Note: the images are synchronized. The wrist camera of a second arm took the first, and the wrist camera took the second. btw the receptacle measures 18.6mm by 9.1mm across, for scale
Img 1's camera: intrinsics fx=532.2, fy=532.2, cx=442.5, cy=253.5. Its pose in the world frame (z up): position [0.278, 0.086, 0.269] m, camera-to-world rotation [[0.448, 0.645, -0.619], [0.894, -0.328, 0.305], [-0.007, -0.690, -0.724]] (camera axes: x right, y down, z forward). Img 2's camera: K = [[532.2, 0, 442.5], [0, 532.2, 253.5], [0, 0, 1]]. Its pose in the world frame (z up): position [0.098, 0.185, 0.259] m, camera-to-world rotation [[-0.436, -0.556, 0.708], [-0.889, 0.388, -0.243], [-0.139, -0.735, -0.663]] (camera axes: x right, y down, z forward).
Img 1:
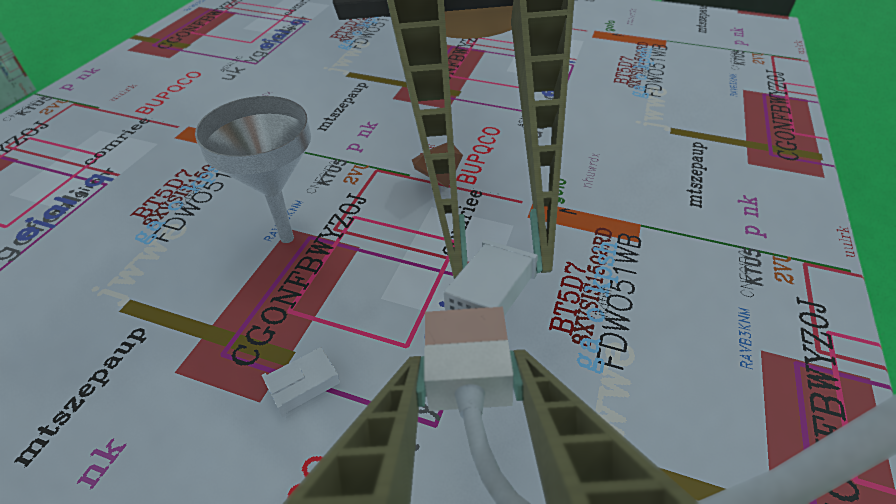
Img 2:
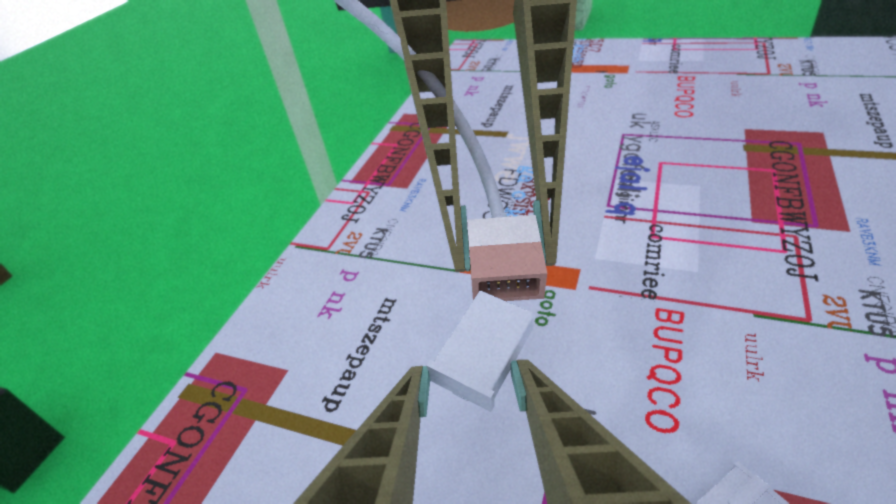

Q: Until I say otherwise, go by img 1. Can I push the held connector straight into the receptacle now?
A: Not yet. Tilt the held connector's back end 32 degrees to the left, pivoting on its leading end. Shift the held connector 1.4 mm to the left and 1.1 mm nearer to the camera. Then slide it straight in.
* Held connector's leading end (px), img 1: (468, 310)
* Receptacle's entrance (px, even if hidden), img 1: (464, 324)
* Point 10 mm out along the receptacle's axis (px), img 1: (463, 300)
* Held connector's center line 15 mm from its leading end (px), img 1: (491, 281)
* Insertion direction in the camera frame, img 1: [0.02, 0.63, -0.78]
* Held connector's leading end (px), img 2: (506, 309)
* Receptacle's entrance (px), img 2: (509, 288)
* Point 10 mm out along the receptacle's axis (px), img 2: (512, 316)
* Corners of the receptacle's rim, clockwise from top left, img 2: (478, 281), (540, 277), (538, 295), (478, 299)
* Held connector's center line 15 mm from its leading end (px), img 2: (483, 348)
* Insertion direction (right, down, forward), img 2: [-0.03, -0.76, 0.65]
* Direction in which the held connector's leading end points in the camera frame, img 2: [0.51, -0.69, 0.52]
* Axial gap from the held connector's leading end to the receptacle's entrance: 6.7 mm
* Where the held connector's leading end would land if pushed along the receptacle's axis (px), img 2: (504, 291)
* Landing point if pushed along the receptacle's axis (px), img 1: (470, 326)
